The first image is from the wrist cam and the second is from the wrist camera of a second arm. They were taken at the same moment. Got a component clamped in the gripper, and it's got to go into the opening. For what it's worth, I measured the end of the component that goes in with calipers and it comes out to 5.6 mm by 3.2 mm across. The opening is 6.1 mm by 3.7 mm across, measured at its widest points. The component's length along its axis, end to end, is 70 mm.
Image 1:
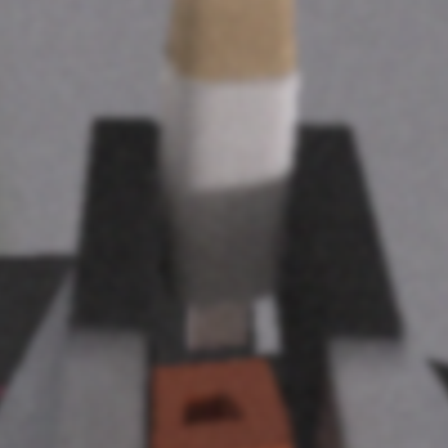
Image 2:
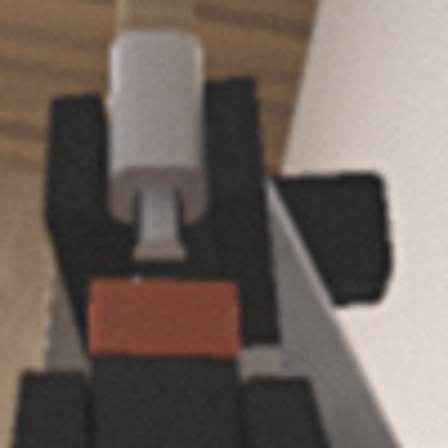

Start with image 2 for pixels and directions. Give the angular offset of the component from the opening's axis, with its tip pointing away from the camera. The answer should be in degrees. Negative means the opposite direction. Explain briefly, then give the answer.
Tip at (159, 248)
30 mm back along its center line: (155, 57)
If it were straight, that would be at (155, 57)
The difference has a component of 0.0 px nearer to the camera
At about 6.16 px/mm, that's 0.0 / 6.16 = 0.0 mm
Its rear end leans asin(0.0 / 30) = 0° that way
So: 0
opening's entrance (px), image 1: (209, 407)
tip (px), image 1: (214, 334)
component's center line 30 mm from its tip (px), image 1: (230, 47)
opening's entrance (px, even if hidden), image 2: (160, 316)
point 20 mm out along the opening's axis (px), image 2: (157, 169)
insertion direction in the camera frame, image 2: [-0.02, 0.74, -0.68]
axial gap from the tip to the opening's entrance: 8.8 mm
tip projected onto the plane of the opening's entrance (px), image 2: (160, 316)
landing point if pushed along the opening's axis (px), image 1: (209, 408)
